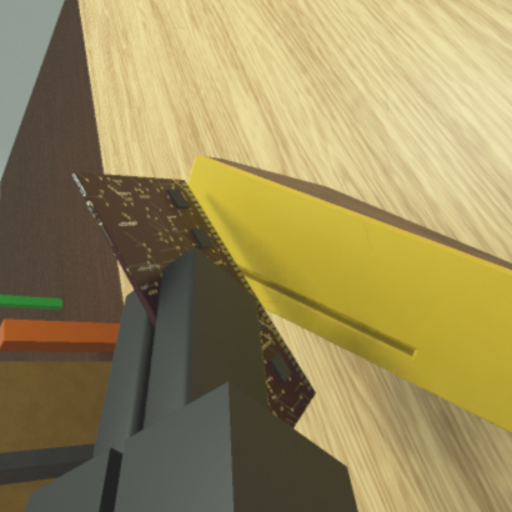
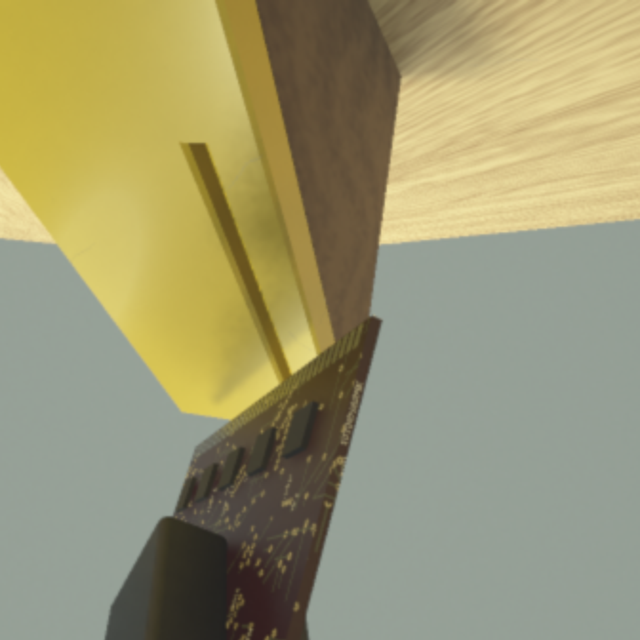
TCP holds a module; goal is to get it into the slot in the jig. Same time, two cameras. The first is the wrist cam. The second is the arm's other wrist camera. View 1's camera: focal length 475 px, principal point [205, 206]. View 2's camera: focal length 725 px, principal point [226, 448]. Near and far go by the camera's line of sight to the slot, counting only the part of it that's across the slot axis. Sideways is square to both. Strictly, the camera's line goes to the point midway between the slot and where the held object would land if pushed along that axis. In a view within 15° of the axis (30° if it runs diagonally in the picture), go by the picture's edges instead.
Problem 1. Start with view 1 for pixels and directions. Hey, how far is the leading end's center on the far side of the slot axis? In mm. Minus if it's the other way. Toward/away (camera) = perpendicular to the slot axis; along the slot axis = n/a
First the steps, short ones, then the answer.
View 1: leading end at [244, 280], slot at [289, 294]
View 2: leading end at [263, 399], slot at [263, 321]
Let g be the gap along the axis, d the offset away from view 1's camera, and s the offset downward in view 1
s ≈ -9.8 mm
In view 1 it looks 9.6 mm out along the axis: 0.36 g + 0.93 d + 0.08 s = 9.6
In view 2 it looks 13.0 mm out along the axis: 0.88 g + 0.16 d - 0.44 s = 13.0
Solving: g = 8.4 mm, d = 7.9 mm
Answer: 7.9

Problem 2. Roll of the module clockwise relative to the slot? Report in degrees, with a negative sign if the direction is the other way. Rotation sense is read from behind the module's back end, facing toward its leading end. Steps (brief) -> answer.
Across its leading end, its midline runs from [185, 185] to [311, 388]
Matched to the slot, that would run from [151, 236] to [359, 335]
So it's rolled about 35° clockwise
Answer: 35

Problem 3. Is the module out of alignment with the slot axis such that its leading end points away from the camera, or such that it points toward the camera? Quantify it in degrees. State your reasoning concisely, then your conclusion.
If it were straight, the module would be seen about 25° from end-on
It's seen about 24° from end-on
Its back end leans 25 - 24 = 1° toward the camera, so its leading end points away from the camera
Answer: away, 1°
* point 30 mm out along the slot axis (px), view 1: [253, 316]
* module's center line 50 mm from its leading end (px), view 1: [159, 316]
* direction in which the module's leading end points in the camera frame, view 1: [0.44, -0.02, 0.90]
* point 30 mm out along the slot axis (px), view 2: [213, 492]
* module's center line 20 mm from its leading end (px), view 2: [231, 505]
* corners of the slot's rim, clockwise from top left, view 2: [188, 153], [206, 154], [304, 415], [294, 414]
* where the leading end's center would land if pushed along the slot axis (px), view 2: [275, 357]
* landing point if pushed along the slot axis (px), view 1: [254, 276]
